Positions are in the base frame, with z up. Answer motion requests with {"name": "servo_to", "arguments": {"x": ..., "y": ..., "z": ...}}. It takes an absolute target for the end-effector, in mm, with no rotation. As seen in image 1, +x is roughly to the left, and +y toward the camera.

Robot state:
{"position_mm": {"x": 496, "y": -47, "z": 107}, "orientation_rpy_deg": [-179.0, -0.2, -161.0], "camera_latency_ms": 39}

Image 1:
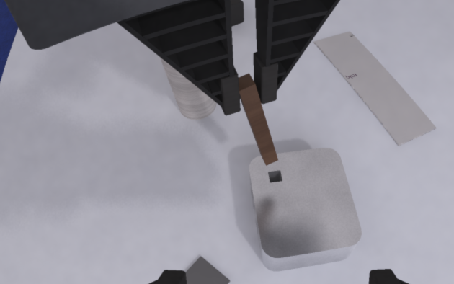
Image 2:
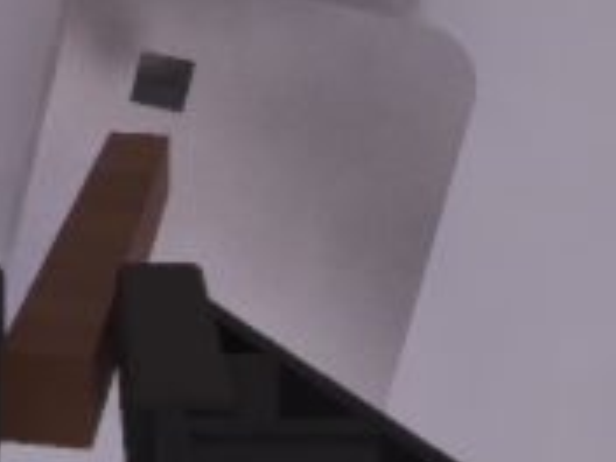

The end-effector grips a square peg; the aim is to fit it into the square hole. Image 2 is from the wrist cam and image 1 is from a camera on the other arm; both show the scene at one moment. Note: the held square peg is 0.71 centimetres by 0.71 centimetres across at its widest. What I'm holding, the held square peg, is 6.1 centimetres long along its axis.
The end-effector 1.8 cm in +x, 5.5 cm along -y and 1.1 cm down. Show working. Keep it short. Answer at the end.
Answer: Now at {"x": 496, "y": -47, "z": 107}
Move by {"x": 18, "y": -55, "z": -11}
x: 496 + 18 = 514
y: -47 - 55 = -102
z: 107 - 11 = 96
Final answer: {"name": "servo_to", "arguments": {"x": 514, "y": -102, "z": 96}}
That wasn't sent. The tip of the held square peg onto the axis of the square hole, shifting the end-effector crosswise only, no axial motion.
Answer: {"name": "servo_to", "arguments": {"x": 492, "y": -51, "z": 107}}
